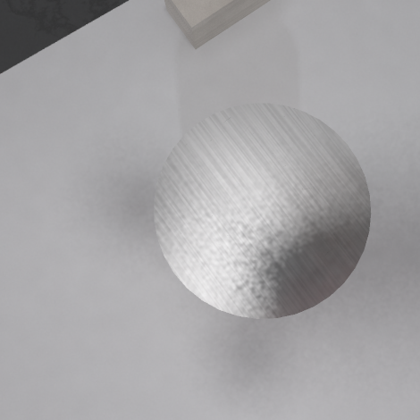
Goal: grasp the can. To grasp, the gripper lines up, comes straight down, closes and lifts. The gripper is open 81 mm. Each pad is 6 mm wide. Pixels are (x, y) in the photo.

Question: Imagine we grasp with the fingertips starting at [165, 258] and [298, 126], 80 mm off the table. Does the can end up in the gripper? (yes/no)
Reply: yes
